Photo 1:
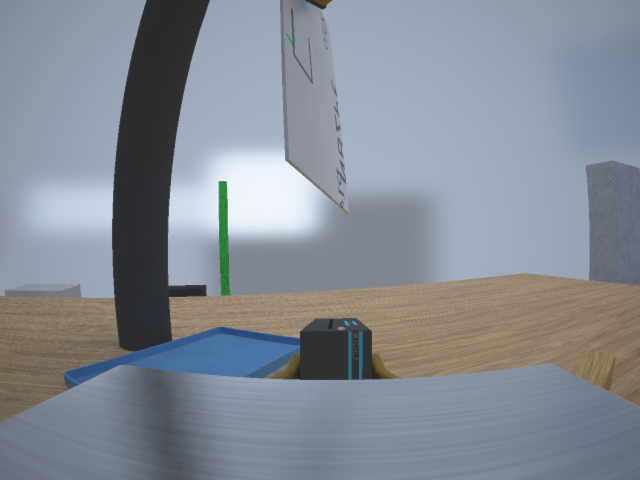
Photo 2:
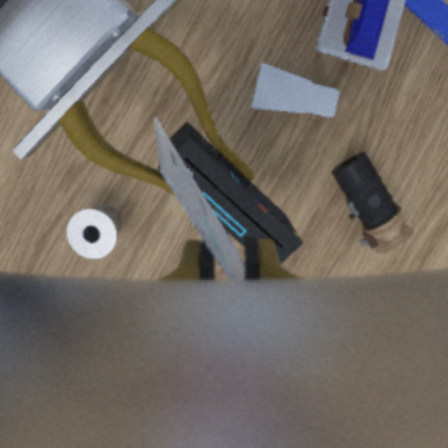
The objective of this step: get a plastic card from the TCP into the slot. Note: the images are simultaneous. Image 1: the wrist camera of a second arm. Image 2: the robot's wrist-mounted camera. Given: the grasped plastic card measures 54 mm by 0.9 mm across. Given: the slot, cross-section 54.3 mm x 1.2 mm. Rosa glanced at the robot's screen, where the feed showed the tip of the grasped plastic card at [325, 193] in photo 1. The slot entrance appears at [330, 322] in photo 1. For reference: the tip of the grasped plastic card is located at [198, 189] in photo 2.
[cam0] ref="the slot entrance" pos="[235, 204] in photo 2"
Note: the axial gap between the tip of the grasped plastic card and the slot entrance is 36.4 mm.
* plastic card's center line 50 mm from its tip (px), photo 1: [313, 51]
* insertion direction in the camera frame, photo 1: [0.00, 0.99, -0.17]
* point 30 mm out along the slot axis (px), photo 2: [245, 231]
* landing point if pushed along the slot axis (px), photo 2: [193, 162]
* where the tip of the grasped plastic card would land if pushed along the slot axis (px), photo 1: [325, 328]
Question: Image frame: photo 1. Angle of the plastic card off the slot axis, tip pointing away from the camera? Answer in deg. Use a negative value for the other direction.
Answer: 0
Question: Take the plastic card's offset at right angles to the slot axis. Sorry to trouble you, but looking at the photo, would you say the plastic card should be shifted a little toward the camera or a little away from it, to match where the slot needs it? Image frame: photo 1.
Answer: away
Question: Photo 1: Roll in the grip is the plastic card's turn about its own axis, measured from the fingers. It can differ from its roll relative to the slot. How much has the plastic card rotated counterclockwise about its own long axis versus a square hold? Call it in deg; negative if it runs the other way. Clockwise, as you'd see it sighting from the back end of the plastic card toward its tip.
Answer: 30
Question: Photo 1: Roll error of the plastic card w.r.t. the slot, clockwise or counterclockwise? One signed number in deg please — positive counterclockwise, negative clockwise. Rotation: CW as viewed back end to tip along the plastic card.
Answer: -15
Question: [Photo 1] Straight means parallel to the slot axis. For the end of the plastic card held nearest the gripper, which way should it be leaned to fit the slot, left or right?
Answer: right
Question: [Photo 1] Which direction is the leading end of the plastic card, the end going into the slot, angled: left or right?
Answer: right
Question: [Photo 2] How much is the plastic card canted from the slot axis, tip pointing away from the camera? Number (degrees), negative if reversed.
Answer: 3
